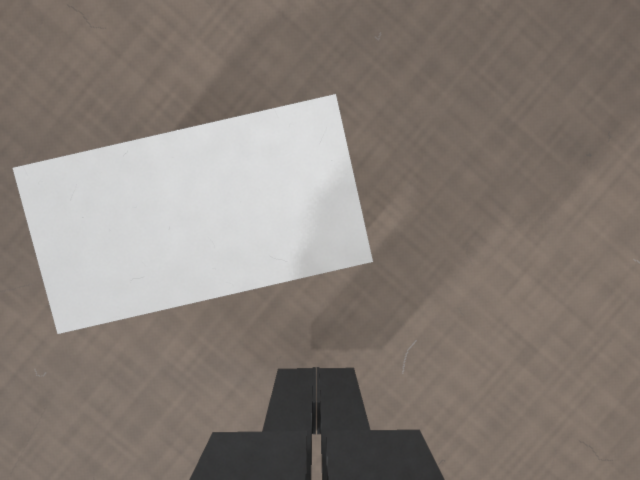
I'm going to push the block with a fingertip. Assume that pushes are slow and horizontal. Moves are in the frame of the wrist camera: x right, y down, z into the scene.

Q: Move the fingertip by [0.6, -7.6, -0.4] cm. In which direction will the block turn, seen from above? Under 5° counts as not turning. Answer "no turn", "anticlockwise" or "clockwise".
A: anticlockwise

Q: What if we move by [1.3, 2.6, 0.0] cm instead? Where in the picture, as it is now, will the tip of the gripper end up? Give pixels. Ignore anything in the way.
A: [349, 446]
